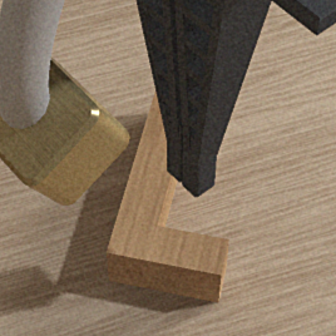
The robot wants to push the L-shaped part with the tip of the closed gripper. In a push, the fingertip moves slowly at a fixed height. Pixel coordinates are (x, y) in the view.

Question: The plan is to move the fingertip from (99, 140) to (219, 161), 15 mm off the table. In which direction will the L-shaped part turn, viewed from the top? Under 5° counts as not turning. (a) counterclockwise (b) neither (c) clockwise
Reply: c
